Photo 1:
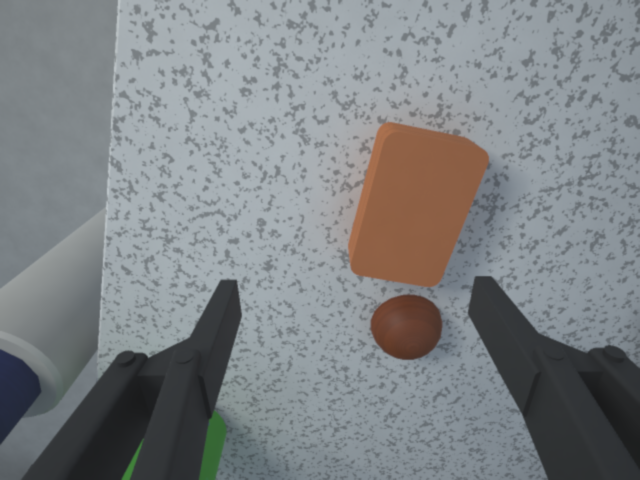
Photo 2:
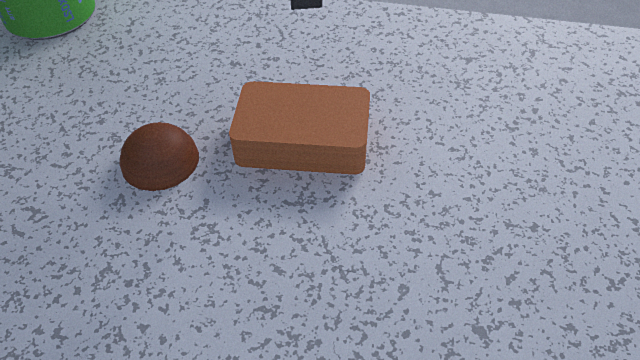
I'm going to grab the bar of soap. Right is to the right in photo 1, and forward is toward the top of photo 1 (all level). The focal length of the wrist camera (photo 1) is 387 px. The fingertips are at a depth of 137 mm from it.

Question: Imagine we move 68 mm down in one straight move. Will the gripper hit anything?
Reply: No.
